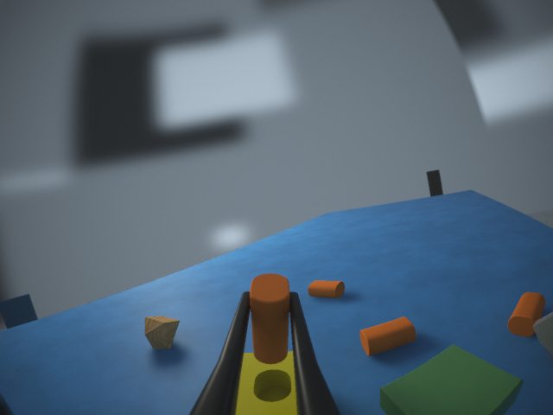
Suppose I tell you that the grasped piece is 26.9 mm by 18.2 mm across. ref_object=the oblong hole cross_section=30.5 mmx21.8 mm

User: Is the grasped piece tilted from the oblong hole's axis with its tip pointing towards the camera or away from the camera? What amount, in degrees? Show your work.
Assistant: Tip at (270, 347)
30 mm back along its center line: (270, 304)
If it were straight, that would be at (266, 299)
The difference has a component of 4.6 px towards the camera
At about 0.79 px/mm, that's 4.6 / 0.79 = 5.8 mm
Its back end leans asin(5.8 / 30) = 11° that way, so its tip points away from the camera
So: 11 deg away

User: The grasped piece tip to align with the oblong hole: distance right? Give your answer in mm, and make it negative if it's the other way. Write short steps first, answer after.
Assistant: Tip at (270, 347), oblong hole at (272, 384)
Gap along the axis ≈ 27.5 mm
Pushed straight in, it lands at (274, 382)
Its miss has a component of 1.9 px right
Scale that way ≈ 1.7 px/mm
Offset = 1.9 / 1.7 = 1.1 mm
So: -1.1

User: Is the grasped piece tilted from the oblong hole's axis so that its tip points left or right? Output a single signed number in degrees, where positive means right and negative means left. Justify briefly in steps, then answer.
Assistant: Tip at (270, 347)
30 mm back along its center line: (270, 304)
If it were straight, that would be at (266, 299)
The difference has a component of 3.1 px right
At about 2.02 px/mm, that's 3.1 / 2.02 = 1.5 mm
Its back end leans asin(1.5 / 30) = 3° that way, so its tip points left
So: -3

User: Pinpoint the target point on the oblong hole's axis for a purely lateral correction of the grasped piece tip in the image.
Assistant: (268, 349)
